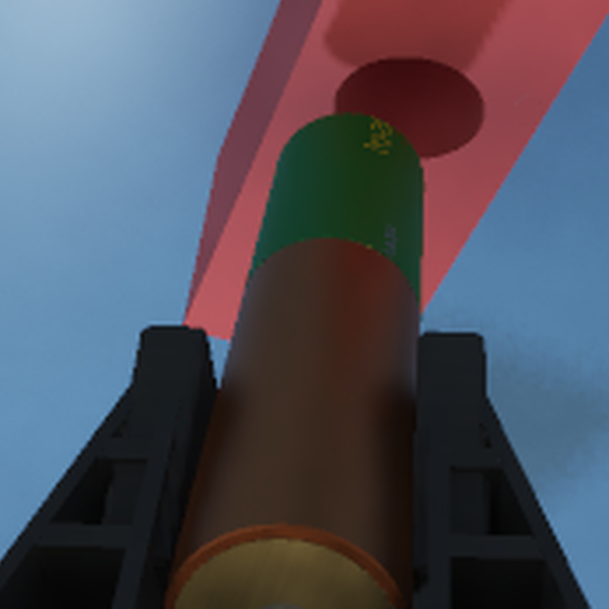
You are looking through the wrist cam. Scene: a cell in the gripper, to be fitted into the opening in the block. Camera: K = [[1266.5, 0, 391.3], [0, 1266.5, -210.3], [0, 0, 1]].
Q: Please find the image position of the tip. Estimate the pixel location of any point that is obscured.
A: (349, 180)

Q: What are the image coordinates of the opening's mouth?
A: (409, 110)

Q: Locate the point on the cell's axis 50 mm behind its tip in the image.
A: (306, 483)

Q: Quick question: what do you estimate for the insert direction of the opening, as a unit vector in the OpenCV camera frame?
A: [0.06, -0.57, 0.82]

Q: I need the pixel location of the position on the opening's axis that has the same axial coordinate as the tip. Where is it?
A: (405, 181)

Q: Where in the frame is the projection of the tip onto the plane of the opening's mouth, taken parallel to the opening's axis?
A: (356, 109)

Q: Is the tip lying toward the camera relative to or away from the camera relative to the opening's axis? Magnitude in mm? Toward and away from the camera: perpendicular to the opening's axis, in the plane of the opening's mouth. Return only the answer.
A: away, 0.7 mm

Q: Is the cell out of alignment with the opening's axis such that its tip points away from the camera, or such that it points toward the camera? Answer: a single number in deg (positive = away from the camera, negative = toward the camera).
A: 23

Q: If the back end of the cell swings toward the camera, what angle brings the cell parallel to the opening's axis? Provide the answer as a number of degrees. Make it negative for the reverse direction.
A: -23

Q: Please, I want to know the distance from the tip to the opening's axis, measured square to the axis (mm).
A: 6.8 mm
